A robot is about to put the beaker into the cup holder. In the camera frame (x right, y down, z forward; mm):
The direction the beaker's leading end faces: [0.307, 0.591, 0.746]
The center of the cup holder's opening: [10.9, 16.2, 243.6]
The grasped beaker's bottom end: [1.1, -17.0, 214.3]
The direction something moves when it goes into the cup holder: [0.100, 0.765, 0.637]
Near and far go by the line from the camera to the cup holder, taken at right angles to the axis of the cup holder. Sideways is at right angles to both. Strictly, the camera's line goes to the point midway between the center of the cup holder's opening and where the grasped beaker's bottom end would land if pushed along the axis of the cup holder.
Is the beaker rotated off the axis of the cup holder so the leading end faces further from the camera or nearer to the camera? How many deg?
Further, 11 degrees
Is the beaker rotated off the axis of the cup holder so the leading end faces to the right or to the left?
Right
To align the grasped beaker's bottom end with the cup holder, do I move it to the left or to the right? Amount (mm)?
Right, 5.4 mm
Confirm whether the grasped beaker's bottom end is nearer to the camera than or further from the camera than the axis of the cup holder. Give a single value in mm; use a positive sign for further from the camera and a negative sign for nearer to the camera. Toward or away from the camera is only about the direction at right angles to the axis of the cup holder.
-0.9
